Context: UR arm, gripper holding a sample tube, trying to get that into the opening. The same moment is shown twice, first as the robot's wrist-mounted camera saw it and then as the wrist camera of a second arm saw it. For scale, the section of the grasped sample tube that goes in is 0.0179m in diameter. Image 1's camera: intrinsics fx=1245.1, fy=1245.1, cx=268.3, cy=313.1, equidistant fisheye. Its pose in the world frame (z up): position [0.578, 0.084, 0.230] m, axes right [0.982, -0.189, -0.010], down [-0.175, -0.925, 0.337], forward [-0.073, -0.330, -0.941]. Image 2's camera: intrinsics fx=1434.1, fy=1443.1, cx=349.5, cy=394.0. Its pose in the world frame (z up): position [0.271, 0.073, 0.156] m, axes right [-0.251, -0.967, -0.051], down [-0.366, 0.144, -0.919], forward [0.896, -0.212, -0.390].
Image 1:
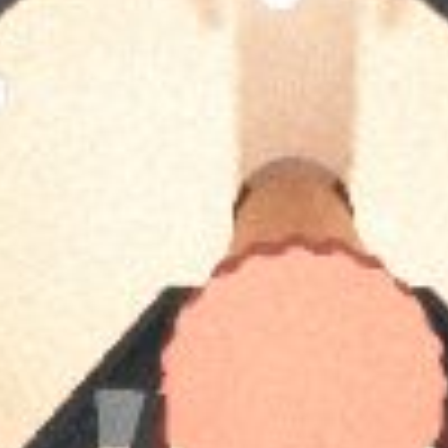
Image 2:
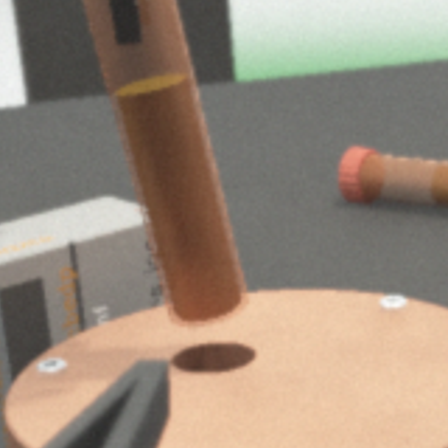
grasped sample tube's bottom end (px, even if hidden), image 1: (294, 235)
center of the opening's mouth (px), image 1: (293, 216)
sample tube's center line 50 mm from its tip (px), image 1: (297, 294)
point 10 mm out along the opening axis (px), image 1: (293, 233)
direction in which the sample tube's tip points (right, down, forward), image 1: [0.01, -0.19, 0.98]
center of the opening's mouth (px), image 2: (213, 357)
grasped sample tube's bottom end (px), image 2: (210, 312)
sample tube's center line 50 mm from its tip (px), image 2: (152, 90)
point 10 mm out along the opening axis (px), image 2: (209, 315)
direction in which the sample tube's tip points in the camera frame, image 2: [0.20, 0.90, 0.39]
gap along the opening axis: 11 mm
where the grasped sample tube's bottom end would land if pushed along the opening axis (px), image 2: (214, 357)
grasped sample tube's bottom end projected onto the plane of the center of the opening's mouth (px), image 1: (293, 216)
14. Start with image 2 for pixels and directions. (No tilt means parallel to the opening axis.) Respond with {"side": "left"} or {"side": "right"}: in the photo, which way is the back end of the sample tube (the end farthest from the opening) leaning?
{"side": "left"}
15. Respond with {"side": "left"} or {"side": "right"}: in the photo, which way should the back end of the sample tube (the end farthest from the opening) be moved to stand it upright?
{"side": "right"}
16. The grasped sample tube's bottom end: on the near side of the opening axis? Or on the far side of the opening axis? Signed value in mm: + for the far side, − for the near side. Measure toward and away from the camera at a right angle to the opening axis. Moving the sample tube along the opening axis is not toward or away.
0
